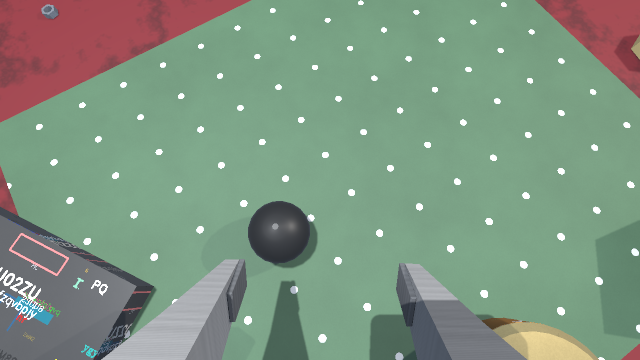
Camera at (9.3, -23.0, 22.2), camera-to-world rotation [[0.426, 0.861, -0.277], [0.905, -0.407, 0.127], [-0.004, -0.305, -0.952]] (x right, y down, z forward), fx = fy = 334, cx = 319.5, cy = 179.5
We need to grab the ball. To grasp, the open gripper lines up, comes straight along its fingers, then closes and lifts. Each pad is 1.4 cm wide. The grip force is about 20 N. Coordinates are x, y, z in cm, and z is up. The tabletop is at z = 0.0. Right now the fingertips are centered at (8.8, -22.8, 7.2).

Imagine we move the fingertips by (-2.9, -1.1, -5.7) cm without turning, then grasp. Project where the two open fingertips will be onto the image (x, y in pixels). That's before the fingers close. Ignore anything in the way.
(231, 240) and (337, 242)

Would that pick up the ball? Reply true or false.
true

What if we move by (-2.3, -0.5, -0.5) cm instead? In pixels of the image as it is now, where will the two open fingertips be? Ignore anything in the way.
(220, 231) and (361, 234)

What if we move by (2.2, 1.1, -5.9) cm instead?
(299, 303) and (410, 305)

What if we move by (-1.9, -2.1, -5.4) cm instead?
(220, 260) and (330, 263)

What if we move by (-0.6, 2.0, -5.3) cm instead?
(292, 251) and (401, 254)

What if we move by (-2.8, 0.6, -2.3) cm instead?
(246, 219) and (370, 221)

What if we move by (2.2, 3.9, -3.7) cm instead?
(343, 281) and (465, 284)

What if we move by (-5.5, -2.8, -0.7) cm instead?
(154, 192) and (287, 195)

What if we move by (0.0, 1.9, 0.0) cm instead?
(287, 252) and (436, 256)
